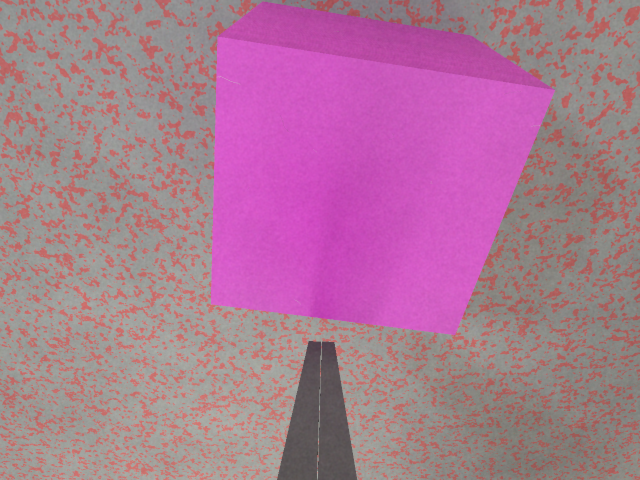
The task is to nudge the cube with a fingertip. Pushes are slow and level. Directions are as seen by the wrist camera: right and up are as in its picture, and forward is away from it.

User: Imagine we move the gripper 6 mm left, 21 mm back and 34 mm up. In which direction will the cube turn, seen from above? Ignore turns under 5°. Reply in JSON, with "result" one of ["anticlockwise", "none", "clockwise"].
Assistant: {"result": "clockwise"}

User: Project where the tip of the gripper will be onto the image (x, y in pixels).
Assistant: (299, 254)

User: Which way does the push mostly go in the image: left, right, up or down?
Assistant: up

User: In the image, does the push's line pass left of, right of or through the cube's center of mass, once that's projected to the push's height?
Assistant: Left of it

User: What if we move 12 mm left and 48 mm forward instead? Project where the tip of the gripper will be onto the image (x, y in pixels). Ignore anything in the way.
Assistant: (292, 329)

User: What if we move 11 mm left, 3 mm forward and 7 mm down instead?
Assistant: (285, 378)

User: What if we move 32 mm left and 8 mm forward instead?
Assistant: (225, 352)

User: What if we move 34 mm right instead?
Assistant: (429, 358)

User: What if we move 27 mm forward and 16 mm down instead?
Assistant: (320, 383)

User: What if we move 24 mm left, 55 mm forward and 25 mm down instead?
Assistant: (264, 382)
